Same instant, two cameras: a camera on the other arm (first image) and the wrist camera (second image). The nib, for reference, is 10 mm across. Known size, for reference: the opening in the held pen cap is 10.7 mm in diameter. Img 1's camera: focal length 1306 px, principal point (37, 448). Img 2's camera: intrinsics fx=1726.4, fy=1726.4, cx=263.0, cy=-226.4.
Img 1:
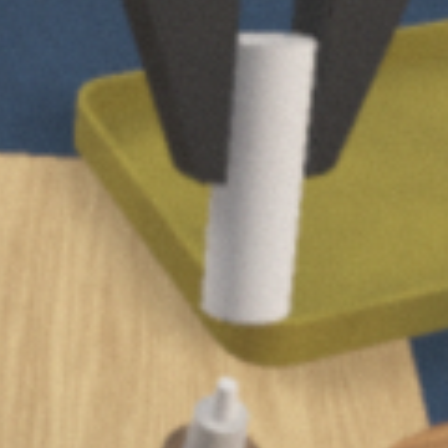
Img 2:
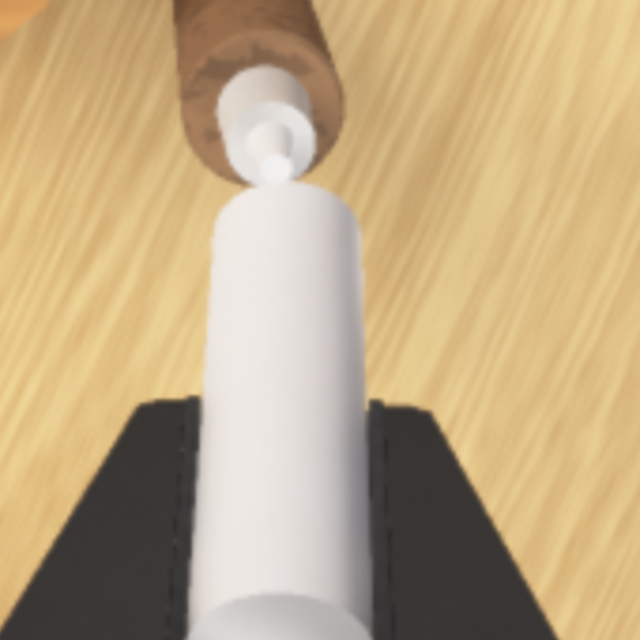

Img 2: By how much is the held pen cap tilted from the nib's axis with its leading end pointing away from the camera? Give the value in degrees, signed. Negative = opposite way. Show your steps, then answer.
If it were straight, the held pen cap would be seen about 24° from end-on
It's seen about 44° from end-on
Its tail end leans 44 - 24 = 20° further from the camera, so its leading end points nearer to the camera
Final answer: -20
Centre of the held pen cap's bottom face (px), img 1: (245, 310)
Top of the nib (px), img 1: (227, 384)
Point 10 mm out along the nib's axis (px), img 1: (238, 337)
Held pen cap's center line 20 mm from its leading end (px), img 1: (256, 180)
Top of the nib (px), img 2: (276, 169)
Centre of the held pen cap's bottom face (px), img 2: (287, 234)
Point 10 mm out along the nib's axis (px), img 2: (285, 210)
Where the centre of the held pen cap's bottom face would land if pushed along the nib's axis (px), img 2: (273, 169)
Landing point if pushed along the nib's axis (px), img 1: (229, 383)

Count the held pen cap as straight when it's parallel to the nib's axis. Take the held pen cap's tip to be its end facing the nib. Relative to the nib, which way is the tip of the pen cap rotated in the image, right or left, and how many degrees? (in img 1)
Right, 7 degrees

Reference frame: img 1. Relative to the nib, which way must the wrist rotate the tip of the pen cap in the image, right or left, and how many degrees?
Left, 7 degrees

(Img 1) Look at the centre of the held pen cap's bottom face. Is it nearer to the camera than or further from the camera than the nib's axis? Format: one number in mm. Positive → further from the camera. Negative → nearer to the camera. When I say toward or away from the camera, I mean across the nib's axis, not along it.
0.1
